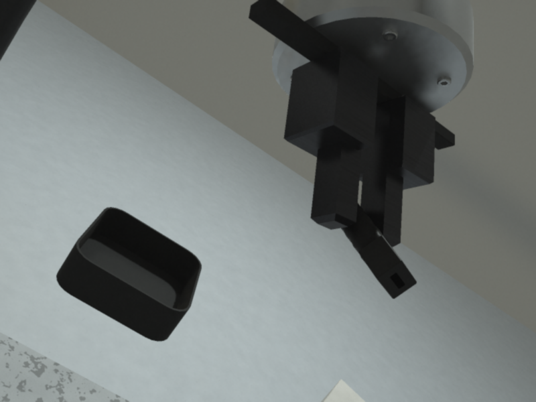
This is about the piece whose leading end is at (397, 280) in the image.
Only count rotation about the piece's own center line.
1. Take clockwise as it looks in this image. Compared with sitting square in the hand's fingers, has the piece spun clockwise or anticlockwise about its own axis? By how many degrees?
Clockwise, 19.3 degrees
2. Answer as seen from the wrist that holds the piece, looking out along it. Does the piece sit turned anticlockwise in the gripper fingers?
Yes
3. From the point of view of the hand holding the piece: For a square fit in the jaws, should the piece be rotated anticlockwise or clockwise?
Clockwise
